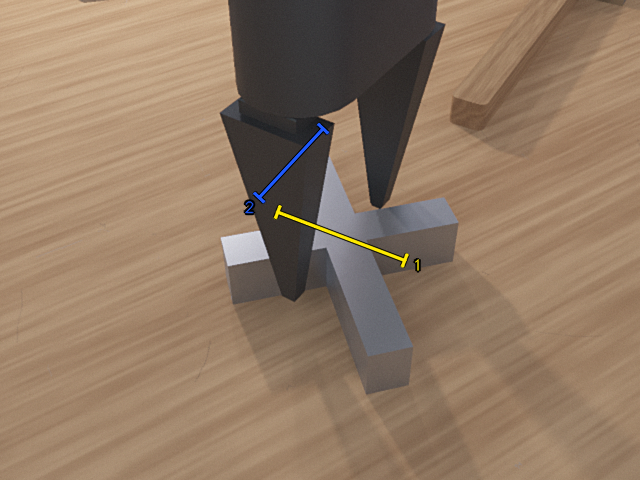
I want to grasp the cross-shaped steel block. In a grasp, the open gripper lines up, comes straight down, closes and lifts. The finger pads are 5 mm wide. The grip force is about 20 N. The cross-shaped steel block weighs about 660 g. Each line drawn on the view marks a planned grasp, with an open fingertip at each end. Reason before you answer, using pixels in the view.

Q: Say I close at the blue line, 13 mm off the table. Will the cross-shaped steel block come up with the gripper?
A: Open fingertips: [259, 197] and [323, 128]
Way in: clear.
The fingers overlap it by 10 mm from their tips.
They meet a corner or a slope.
That's too steep for friction to hold.
Answer: No.
